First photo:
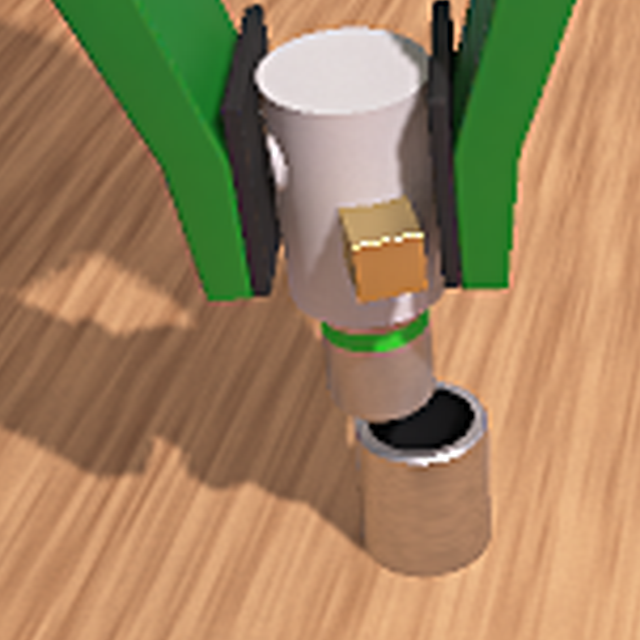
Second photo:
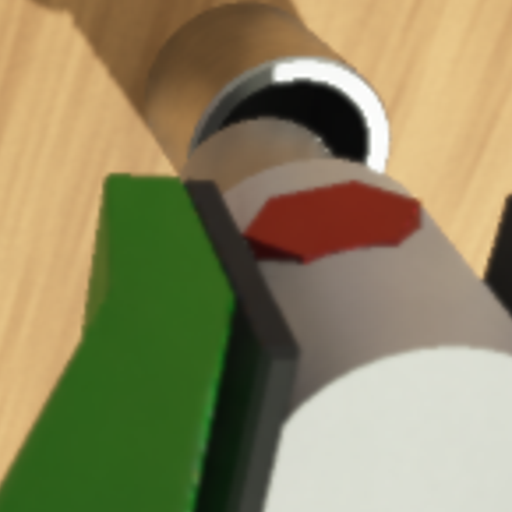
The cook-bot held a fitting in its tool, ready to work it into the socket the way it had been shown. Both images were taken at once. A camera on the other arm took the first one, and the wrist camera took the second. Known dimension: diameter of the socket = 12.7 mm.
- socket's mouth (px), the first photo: (420, 418)
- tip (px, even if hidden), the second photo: (253, 192)
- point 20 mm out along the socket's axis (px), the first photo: (412, 278)
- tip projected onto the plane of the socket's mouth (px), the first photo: (386, 425)
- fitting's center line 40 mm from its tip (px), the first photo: (347, 88)
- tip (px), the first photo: (383, 388)
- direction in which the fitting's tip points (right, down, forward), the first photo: [0.00, 0.78, 0.62]
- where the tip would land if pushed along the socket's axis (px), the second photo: (235, 169)
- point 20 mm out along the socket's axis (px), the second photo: (370, 249)
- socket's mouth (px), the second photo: (289, 156)
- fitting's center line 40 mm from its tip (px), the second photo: (409, 470)
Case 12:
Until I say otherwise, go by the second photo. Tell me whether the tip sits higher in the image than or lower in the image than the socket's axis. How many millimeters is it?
lower, 1 mm
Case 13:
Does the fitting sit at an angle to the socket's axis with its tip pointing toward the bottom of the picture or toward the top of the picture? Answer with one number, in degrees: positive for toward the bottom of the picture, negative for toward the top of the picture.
-2.6
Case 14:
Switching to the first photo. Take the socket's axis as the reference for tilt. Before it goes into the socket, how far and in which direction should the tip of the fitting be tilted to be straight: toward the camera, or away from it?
2.5° toward the camera
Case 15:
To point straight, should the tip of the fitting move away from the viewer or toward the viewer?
toward
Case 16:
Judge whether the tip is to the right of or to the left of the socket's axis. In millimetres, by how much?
left, 4 mm
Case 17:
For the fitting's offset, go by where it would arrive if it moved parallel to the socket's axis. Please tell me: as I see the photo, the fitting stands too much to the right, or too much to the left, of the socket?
Too much to the left
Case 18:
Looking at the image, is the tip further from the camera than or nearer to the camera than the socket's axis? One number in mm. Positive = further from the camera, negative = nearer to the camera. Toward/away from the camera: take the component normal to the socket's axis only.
-1
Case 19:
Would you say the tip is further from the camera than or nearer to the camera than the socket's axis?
nearer
